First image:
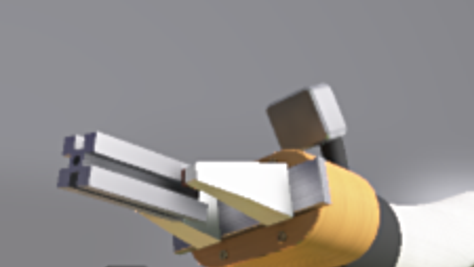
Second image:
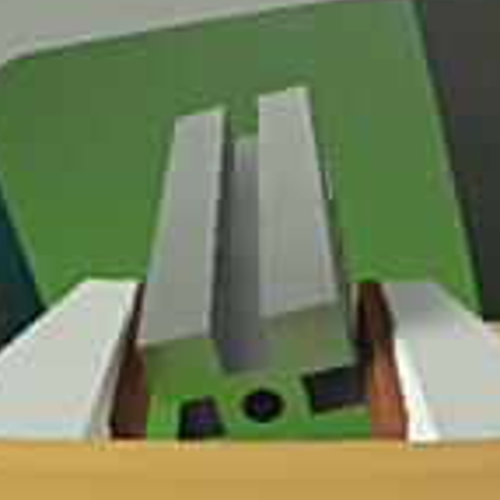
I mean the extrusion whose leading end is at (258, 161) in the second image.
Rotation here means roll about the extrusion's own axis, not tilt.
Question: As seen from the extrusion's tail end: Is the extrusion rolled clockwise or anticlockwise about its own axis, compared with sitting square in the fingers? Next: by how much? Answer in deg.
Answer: Anticlockwise, 15°
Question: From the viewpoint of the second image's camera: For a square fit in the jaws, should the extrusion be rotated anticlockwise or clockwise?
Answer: Clockwise
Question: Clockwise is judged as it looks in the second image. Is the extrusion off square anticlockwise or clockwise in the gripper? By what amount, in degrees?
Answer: Anticlockwise, 15°
